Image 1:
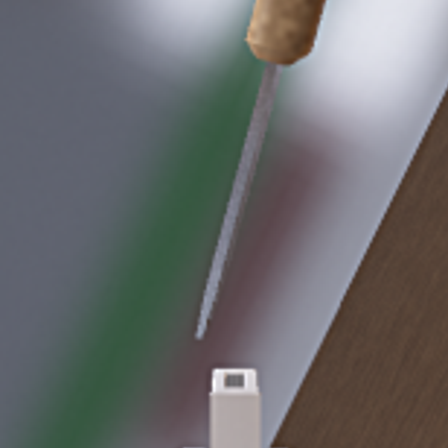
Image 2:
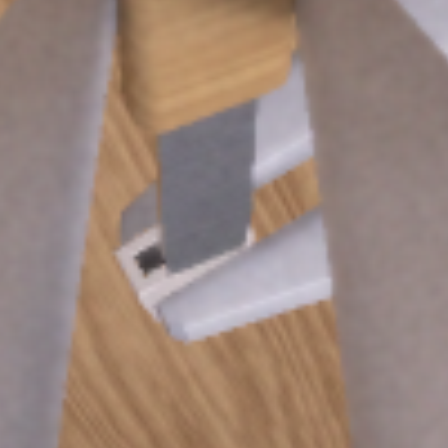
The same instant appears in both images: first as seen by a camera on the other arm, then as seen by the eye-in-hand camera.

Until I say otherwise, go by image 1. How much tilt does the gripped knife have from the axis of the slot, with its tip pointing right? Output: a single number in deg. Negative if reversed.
-15
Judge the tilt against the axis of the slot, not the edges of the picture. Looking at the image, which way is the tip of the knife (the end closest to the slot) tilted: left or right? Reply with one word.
left
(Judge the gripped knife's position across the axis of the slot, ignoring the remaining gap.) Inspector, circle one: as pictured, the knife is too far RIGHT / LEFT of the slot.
Left
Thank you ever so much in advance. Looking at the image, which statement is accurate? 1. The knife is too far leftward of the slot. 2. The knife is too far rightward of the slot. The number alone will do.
1
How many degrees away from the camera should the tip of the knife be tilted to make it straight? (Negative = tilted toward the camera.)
-12°
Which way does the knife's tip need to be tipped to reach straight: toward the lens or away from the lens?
Toward the lens, by 12°.
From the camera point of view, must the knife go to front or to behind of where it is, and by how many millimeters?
To behind, 1.3 mm
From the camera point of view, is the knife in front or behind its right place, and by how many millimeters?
In front, 1.3 mm
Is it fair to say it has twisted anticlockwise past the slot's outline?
No
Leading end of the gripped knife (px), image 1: [204, 327]
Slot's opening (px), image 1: [235, 379]
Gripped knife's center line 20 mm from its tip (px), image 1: [236, 208]
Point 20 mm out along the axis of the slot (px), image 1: [235, 255]
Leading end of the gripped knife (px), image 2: [205, 259]
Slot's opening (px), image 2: [182, 239]
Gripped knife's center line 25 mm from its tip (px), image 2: [205, 167]
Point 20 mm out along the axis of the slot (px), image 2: [172, 218]
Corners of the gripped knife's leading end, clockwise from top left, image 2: [166, 271], [241, 241], [243, 246], [168, 277]
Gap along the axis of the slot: 8.6 mm
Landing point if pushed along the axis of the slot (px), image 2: [208, 266]
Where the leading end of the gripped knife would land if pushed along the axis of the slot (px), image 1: [204, 381]
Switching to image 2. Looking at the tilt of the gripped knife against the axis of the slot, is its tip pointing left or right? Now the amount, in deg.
Left, 3°
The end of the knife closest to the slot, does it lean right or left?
It leans left.
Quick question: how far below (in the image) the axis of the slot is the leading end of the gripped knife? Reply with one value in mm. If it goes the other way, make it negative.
3.6
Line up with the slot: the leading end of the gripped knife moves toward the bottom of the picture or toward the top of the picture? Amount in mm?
Up, 3.6 mm
